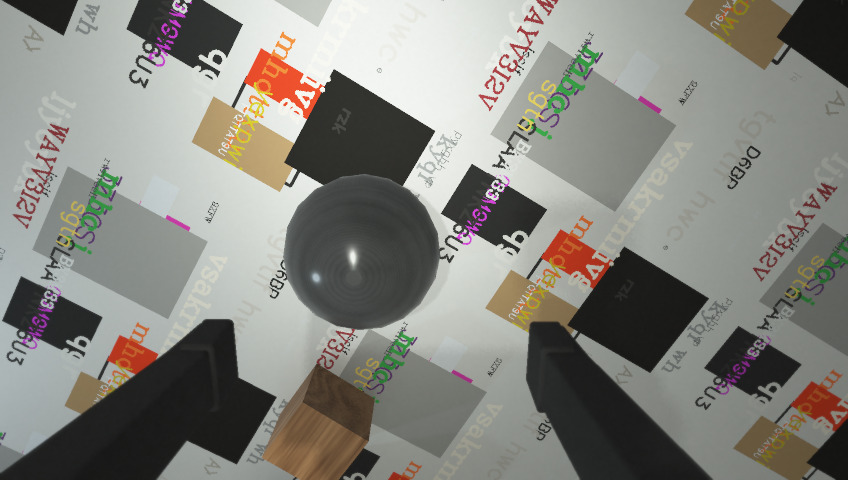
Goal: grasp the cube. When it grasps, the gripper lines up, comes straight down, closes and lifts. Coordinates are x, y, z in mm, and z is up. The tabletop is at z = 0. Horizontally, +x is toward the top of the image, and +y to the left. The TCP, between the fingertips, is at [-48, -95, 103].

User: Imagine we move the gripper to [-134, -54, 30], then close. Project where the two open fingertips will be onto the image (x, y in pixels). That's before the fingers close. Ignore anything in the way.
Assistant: [217, 444] and [402, 445]

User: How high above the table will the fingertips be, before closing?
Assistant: 30 mm

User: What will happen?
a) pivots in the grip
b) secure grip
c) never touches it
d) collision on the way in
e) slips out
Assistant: b

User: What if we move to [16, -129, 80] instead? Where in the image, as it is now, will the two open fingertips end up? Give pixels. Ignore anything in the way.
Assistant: [355, 123] and [636, 125]

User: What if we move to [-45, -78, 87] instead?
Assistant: [202, 319] and [468, 321]

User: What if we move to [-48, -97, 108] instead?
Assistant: [240, 356] and [538, 358]

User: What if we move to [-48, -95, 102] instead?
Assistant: [238, 347] and [526, 349]

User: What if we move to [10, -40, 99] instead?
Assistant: [23, 149] and [337, 152]

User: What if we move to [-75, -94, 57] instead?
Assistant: [280, 358] and [500, 359]

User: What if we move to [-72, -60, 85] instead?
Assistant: [157, 390] and [411, 391]

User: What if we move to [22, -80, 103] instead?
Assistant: [157, 105] and [487, 108]
